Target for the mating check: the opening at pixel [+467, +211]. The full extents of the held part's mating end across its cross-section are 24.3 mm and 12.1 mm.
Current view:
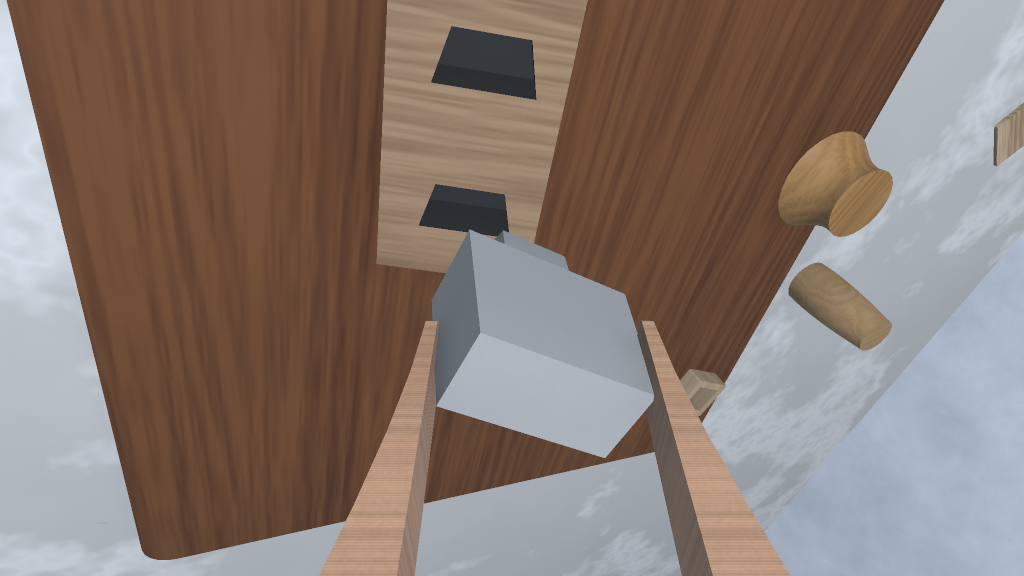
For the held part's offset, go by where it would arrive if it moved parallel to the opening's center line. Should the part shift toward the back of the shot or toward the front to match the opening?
Toward the front

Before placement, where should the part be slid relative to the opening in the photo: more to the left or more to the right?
It should be slid more to the left.

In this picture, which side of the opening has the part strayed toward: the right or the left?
It has strayed toward the right.

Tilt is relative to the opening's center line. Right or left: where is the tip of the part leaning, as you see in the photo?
left

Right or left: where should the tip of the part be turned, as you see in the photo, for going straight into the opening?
right

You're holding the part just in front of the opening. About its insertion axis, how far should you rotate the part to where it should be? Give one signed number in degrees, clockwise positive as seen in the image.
-18.1°

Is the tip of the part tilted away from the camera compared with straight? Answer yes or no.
yes
